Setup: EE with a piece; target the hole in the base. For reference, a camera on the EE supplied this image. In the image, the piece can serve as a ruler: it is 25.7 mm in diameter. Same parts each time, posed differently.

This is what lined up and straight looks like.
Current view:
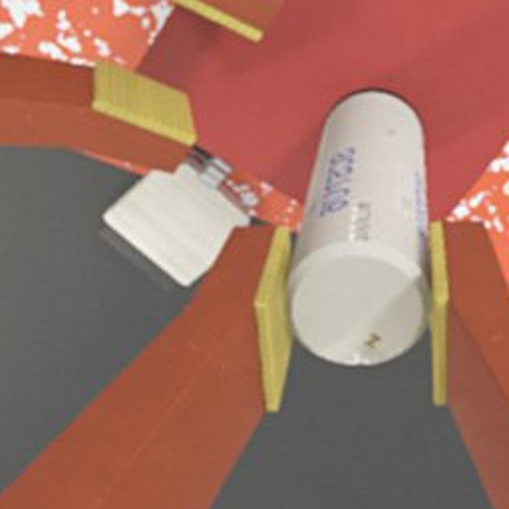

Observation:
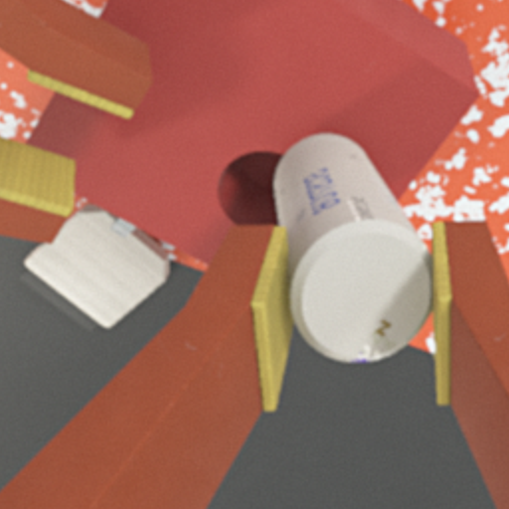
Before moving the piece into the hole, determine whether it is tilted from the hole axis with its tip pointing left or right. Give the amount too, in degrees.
8° left
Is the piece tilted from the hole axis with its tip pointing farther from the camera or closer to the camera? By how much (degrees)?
15° farther
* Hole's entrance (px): [265, 193]
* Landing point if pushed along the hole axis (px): [325, 172]
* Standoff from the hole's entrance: 4.3 mm

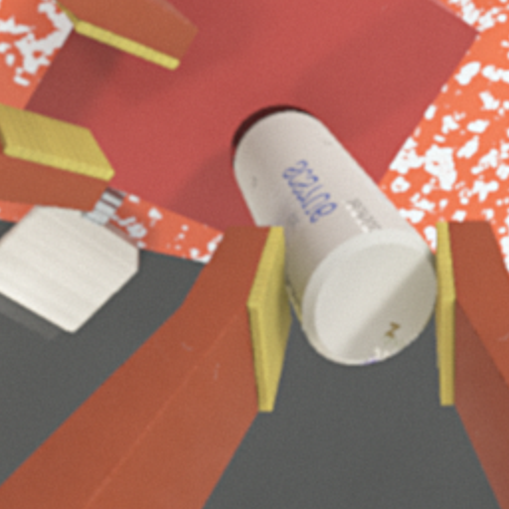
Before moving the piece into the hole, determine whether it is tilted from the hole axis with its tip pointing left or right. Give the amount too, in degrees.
8° left
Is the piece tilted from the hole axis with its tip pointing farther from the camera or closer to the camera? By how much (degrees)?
3° farther
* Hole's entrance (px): [279, 148]
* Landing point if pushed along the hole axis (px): [280, 141]
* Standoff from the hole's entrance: 10.4 mm

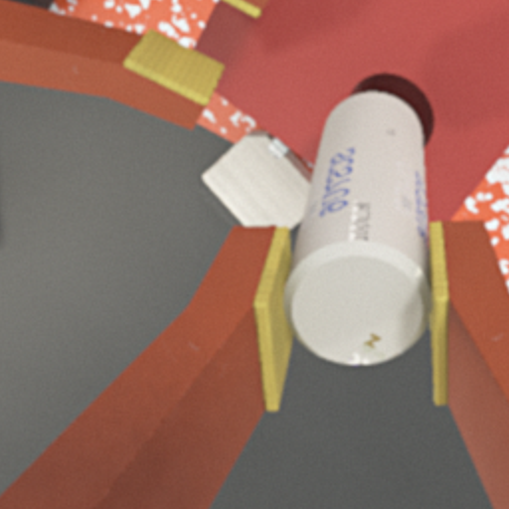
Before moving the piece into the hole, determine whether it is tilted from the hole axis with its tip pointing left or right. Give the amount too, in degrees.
18° left
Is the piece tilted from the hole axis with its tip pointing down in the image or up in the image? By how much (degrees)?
1° up
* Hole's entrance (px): [389, 116]
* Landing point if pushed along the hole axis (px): [389, 116]
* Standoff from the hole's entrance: 13.2 mm

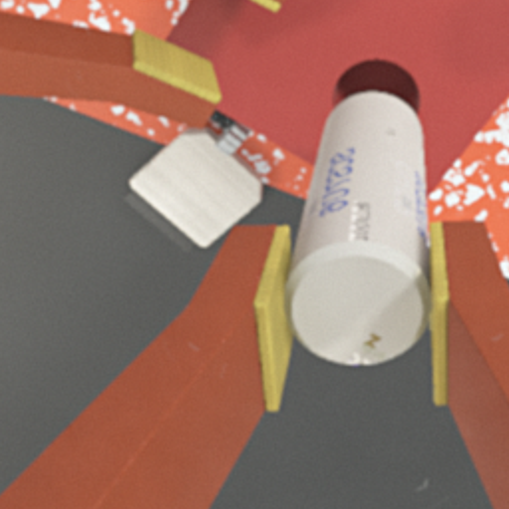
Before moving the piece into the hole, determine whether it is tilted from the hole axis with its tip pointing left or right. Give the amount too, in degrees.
0°
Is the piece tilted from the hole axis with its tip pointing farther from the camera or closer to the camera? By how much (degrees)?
0°
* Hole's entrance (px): [376, 100]
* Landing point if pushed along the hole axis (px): [376, 101]
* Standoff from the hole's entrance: 23.6 mm

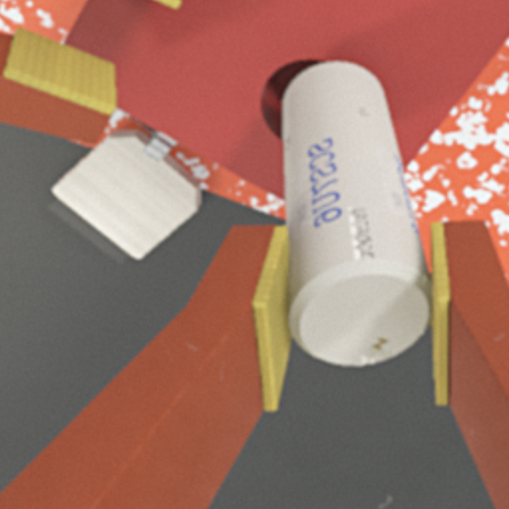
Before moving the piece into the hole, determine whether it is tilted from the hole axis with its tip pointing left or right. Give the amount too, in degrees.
11° left
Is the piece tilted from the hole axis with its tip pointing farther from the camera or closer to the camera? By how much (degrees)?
6° closer
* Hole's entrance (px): [310, 105]
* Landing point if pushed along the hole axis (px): [334, 97]
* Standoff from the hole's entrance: 2.8 mm
